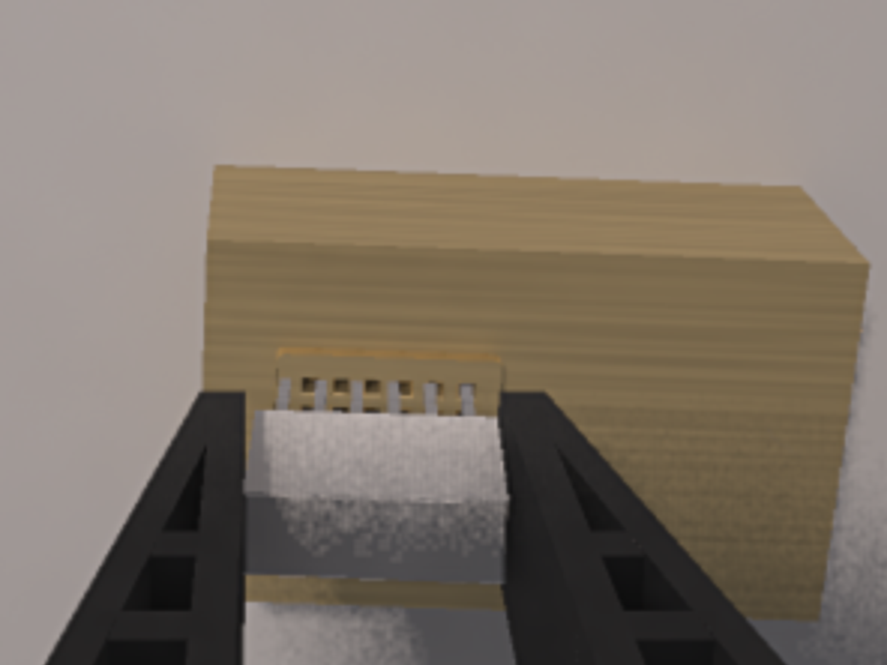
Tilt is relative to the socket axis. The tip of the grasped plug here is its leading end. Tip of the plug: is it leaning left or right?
Right.
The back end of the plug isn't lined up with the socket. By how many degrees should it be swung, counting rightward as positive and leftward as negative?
+4°
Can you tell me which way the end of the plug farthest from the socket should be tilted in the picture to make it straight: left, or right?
Right
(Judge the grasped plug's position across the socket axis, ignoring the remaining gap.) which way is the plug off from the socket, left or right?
left
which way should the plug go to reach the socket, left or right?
right
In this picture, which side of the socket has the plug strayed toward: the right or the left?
It has strayed toward the left.
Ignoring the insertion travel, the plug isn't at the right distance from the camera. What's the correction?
Move it farther from the camera.
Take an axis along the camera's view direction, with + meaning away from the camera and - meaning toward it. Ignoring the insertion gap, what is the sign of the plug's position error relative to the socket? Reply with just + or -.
-
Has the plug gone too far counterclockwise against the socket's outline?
Yes
